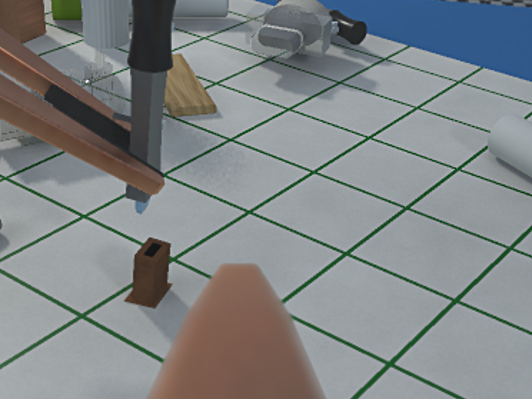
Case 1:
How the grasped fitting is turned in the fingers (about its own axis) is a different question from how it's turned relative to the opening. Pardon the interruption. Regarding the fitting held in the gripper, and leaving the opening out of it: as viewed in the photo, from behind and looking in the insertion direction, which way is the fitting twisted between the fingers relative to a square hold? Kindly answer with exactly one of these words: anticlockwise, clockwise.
clockwise

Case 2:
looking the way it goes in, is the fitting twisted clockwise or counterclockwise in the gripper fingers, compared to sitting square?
clockwise

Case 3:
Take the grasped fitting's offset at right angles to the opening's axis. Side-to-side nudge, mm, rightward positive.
3 mm

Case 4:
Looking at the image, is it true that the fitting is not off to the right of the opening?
Yes
